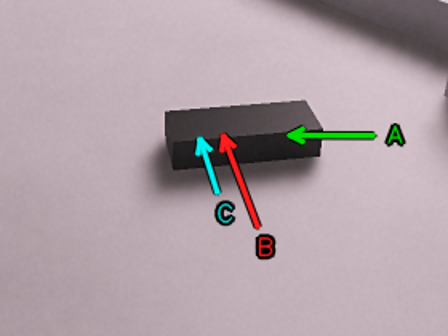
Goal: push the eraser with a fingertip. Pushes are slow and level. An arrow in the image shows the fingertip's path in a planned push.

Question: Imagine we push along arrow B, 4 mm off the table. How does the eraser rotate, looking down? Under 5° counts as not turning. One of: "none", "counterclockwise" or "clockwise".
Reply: clockwise
